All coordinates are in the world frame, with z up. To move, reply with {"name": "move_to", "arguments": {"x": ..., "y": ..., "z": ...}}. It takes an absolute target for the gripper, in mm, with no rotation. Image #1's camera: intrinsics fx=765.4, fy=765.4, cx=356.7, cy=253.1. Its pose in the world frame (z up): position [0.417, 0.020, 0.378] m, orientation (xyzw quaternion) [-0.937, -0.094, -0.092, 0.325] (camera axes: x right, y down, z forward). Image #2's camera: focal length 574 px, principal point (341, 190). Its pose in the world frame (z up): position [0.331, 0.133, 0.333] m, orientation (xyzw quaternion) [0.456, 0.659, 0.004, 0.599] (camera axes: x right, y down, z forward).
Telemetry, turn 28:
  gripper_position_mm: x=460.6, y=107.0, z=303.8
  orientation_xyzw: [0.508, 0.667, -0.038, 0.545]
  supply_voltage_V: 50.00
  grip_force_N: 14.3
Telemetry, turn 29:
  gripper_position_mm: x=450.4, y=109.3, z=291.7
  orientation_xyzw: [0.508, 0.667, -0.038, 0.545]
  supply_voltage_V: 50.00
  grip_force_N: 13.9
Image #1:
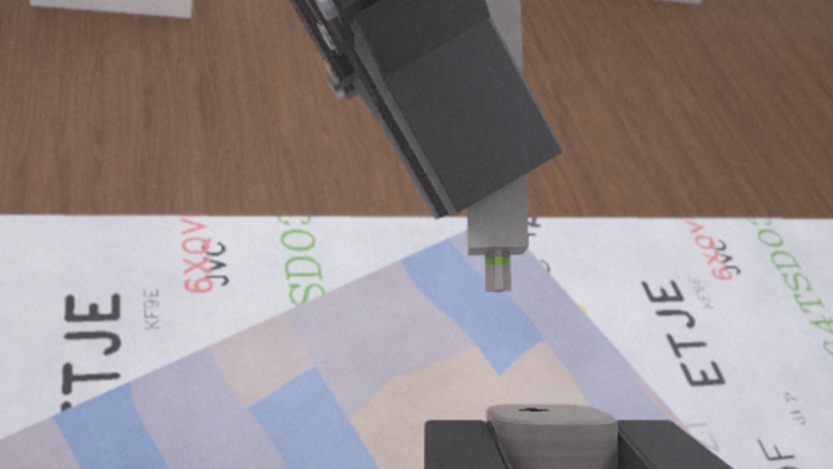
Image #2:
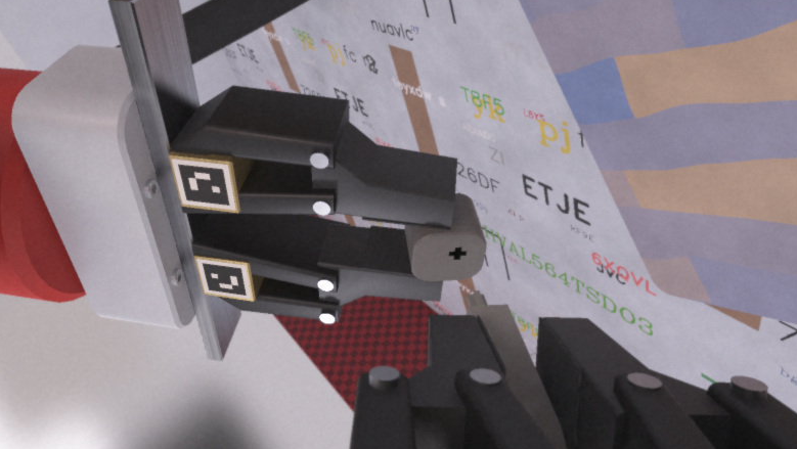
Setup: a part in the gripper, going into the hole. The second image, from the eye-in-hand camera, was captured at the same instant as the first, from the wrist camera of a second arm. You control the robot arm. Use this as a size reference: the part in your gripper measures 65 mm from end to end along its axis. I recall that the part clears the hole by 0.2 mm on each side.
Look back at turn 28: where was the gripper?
x=460.6, y=107.0, z=303.8

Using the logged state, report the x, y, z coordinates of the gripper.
x=450.4, y=109.3, z=291.7

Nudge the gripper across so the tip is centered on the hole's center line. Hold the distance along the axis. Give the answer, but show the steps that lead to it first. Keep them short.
Now at x=450.4, y=109.3, z=291.7
Move by x=5.3, y=0.8, z=1.0
x: 450.4 + 5.3 = 455.7
y: 109.3 + 0.8 = 110.1
z: 291.7 + 1.0 = 292.7
Answer: {"name": "move_to", "arguments": {"x": 455.7, "y": 110.1, "z": 292.7}}
